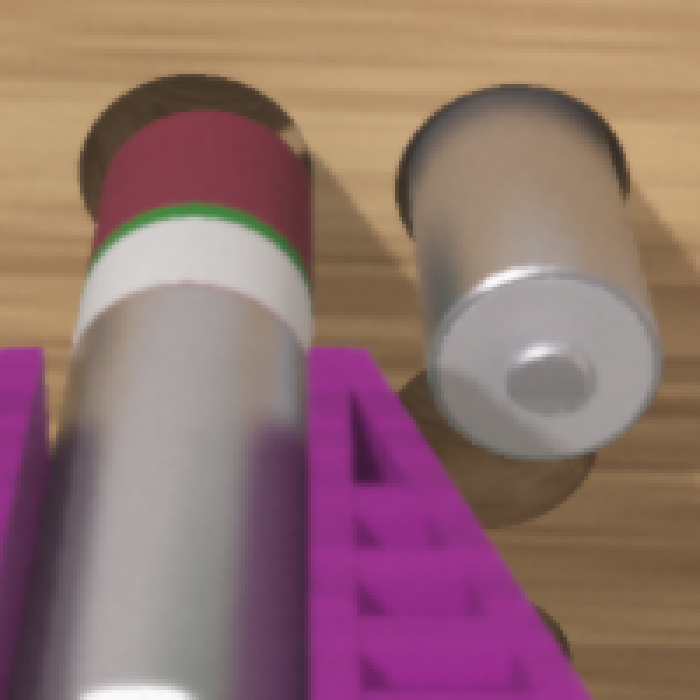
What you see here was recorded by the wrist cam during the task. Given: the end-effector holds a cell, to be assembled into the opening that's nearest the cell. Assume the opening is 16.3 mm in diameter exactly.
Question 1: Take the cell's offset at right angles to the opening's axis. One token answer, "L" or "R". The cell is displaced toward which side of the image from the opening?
R
